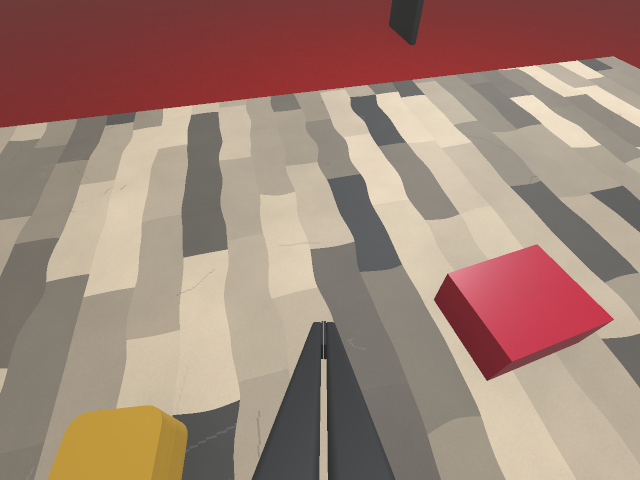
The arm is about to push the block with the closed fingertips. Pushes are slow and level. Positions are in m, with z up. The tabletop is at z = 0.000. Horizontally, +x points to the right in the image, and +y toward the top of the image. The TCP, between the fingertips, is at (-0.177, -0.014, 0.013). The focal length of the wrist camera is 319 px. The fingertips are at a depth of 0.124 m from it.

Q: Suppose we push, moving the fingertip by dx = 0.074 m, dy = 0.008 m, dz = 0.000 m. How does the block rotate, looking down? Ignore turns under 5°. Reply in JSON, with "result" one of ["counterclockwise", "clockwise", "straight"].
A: {"result": "straight"}

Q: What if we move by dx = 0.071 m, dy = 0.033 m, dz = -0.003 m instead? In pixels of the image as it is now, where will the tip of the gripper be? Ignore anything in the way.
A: (477, 262)

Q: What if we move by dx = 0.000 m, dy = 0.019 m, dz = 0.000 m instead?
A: (324, 286)
